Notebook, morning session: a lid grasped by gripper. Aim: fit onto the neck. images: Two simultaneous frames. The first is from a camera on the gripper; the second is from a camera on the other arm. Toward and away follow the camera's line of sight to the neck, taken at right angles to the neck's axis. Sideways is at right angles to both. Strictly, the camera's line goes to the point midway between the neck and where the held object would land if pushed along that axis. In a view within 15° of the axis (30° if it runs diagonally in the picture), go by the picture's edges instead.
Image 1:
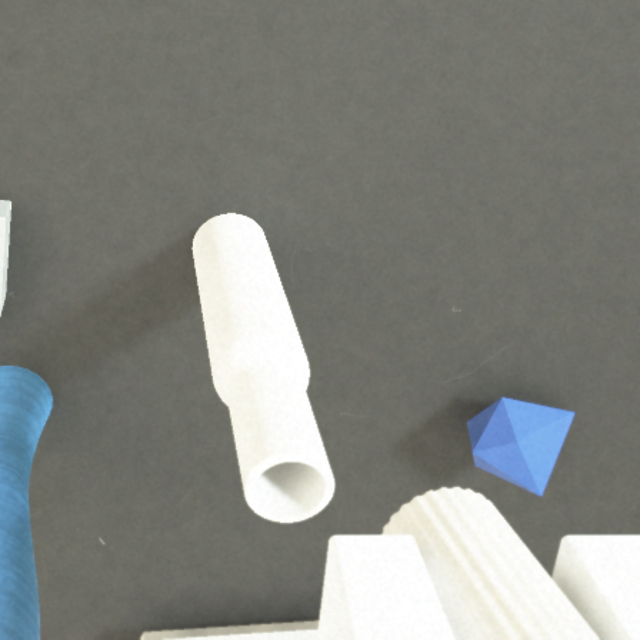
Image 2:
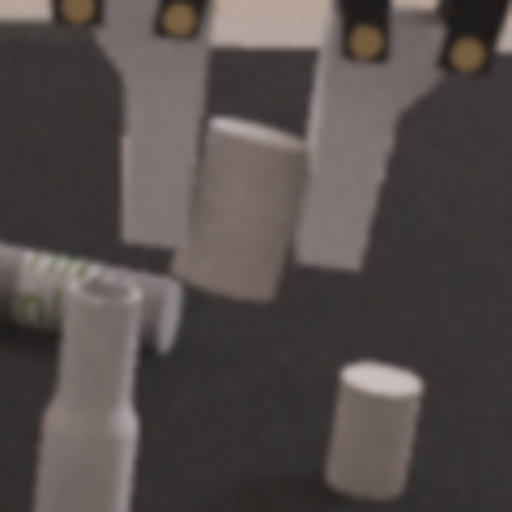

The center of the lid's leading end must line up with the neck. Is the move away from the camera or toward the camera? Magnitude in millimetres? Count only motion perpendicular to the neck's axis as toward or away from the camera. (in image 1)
toward, 10.0 mm

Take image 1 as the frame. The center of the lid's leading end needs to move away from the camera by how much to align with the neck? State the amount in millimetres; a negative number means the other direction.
-10.0

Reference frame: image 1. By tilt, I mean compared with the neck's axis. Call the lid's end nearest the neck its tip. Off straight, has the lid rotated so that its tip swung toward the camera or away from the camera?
Away from the camera

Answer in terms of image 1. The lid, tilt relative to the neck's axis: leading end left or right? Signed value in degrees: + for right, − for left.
-8.9

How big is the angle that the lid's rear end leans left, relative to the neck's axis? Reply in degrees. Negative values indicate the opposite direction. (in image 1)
-8.9
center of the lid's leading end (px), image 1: [438, 542]
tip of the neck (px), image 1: [289, 489]
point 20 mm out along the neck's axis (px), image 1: [325, 633]
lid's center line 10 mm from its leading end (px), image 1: [482, 608]
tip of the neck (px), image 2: [105, 290]
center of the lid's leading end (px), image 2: [222, 282]
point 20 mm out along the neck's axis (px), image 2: [118, 171]
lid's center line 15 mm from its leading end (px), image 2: [247, 192]
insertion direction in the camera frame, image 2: [-0.11, 0.93, 0.36]
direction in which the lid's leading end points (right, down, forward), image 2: [-0.25, 0.93, 0.28]
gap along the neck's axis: 5.0 mm
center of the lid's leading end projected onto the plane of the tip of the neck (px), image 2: [218, 311]
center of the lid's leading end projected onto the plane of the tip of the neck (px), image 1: [424, 510]

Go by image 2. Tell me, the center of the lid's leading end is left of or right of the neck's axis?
right
